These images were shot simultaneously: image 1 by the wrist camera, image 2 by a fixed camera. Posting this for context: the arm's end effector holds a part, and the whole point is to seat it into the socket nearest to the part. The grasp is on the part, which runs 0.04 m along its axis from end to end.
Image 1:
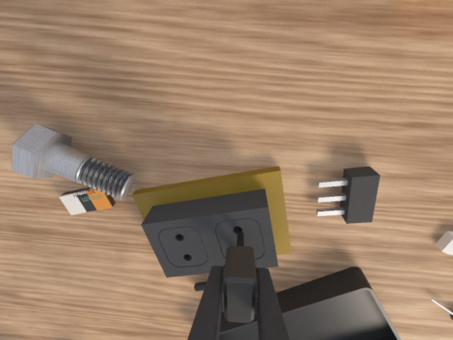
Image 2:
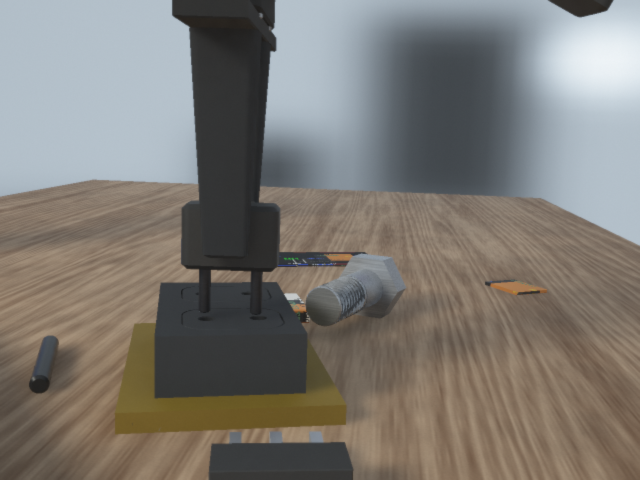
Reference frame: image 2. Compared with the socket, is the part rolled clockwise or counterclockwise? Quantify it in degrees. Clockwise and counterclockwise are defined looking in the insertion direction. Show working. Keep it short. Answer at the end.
Across its tip, its midline runs from (198, 311) to (261, 313)
Matched to the socket, that would run from (198, 313) to (261, 312)
So it's rolled about 12° clockwise
=> clockwise, 12°
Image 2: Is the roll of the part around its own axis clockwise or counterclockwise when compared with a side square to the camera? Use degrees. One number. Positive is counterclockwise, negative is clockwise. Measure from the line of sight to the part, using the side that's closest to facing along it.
-8
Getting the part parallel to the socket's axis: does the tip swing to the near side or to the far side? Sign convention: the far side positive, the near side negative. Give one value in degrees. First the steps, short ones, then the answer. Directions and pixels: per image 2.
Tip at (230, 312)
20 mm back along its center line: (231, 259)
If it were straight, that would be at (231, 259)
The difference has a component of 0.0 px to the near side
At about 0.5 px/mm, that's 0.0 / 0.5 = 0.0 mm
Its back end leans asin(0.0 / 20) = 0° that way
=> 0
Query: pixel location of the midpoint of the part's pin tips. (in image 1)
(240, 244)
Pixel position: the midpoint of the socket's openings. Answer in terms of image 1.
(240, 241)
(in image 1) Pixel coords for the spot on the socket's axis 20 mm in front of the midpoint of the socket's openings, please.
(239, 265)
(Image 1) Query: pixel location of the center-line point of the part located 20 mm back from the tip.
(239, 269)
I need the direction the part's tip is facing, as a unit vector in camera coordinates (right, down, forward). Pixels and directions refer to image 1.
[0.07, -0.44, 0.89]
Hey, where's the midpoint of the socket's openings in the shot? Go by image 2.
(232, 318)
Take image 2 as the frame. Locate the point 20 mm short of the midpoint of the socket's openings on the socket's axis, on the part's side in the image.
(233, 265)
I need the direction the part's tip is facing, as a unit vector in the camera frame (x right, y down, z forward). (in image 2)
[-0.03, 0.99, 0.15]
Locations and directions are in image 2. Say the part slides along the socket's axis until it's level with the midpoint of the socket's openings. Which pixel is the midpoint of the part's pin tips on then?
(230, 318)
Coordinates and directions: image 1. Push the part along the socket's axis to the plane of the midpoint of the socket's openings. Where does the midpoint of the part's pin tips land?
(240, 242)
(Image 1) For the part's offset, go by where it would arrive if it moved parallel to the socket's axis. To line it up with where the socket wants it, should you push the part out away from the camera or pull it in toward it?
Pull in
